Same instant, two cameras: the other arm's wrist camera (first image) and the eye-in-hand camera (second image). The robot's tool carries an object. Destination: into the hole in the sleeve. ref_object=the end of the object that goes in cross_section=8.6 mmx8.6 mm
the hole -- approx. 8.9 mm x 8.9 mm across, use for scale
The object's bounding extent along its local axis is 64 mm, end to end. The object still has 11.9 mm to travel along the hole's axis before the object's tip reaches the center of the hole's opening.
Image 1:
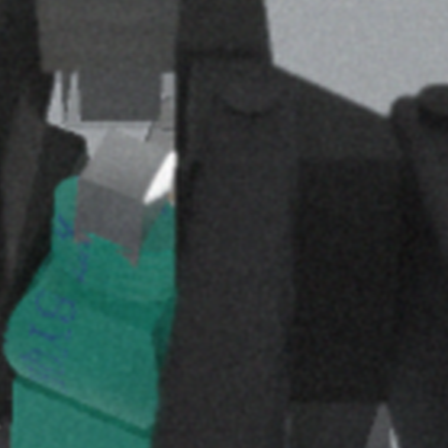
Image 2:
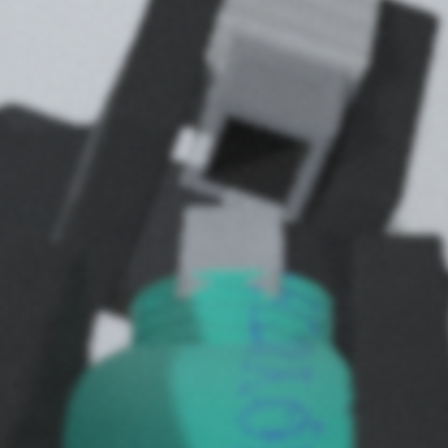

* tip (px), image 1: [126, 164]
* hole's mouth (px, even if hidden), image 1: [123, 92]
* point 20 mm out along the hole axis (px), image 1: [128, 209]
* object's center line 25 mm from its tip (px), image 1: [113, 287]
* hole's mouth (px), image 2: [256, 161]
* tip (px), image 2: [237, 241]
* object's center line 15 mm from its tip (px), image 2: [229, 353]
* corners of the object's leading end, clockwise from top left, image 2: [189, 207], [279, 205], [283, 274], [195, 276]
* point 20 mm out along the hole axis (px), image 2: [222, 300]
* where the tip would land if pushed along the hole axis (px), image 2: [256, 161]
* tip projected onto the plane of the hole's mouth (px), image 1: [123, 92]
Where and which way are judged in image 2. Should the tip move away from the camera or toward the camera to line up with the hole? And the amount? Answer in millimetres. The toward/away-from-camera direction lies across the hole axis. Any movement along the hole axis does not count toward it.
0 mm
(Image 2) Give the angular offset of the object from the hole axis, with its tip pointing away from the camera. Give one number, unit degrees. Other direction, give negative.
2
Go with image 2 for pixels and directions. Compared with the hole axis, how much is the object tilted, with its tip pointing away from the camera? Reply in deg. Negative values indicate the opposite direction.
2
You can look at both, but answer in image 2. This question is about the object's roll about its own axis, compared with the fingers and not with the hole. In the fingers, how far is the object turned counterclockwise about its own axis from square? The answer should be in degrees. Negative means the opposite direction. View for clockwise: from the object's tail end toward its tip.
0
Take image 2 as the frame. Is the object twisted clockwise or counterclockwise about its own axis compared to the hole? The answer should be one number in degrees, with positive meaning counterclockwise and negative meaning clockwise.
21
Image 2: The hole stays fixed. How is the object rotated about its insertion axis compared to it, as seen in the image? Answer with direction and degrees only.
counterclockwise 21 degrees
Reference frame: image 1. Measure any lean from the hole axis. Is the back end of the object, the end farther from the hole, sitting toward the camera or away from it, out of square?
Away from it
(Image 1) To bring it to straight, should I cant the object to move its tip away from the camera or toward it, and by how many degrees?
Tip away from the camera, 4°
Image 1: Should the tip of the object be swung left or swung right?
It should be swung left.
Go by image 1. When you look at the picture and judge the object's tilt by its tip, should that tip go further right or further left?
The tip should go further left.
